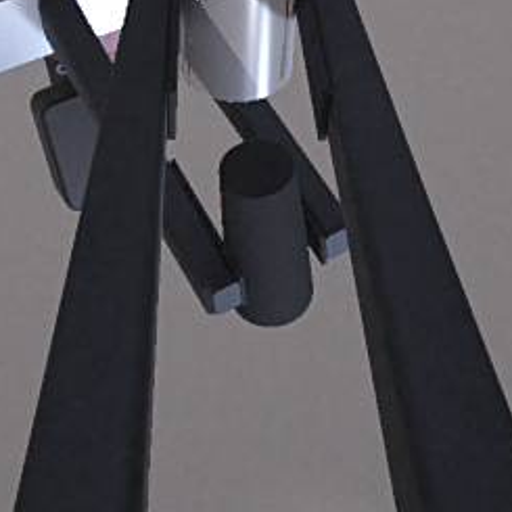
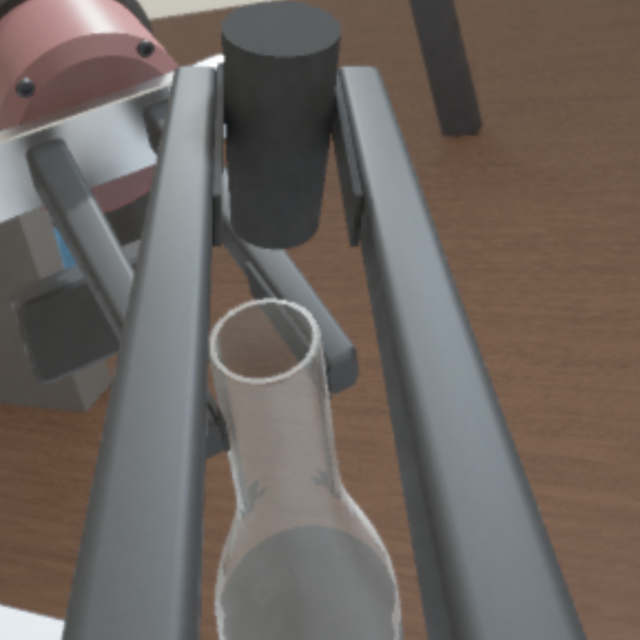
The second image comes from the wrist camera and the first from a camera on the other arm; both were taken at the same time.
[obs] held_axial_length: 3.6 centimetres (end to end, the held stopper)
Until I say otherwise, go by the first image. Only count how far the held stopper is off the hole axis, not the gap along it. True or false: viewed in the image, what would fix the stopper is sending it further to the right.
False

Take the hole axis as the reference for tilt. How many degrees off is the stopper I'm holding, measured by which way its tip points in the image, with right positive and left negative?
-7°

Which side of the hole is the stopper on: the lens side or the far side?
the far side

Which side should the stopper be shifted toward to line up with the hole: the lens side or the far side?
the lens side

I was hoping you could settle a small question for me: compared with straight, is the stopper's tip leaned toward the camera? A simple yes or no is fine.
Yes
